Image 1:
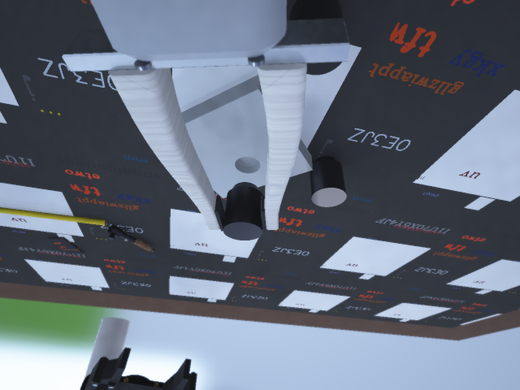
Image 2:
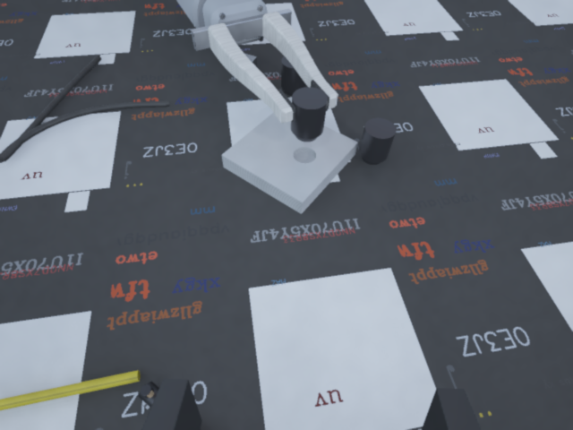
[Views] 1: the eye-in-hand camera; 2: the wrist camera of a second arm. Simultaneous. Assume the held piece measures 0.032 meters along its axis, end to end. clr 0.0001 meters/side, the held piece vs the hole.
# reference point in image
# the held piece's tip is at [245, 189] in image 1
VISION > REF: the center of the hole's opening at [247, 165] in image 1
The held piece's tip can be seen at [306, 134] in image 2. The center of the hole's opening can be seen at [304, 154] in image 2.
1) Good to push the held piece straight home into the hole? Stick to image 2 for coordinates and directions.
Yes. It's lined up and straight, so slide it straight in.
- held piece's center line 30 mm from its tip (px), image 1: [242, 228]
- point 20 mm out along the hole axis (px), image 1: [246, 187]
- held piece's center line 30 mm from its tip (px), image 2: [309, 100]
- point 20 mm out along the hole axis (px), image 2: [306, 135]
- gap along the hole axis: 21.5 mm
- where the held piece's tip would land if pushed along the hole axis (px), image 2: [304, 154]
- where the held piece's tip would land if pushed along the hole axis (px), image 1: [247, 165]
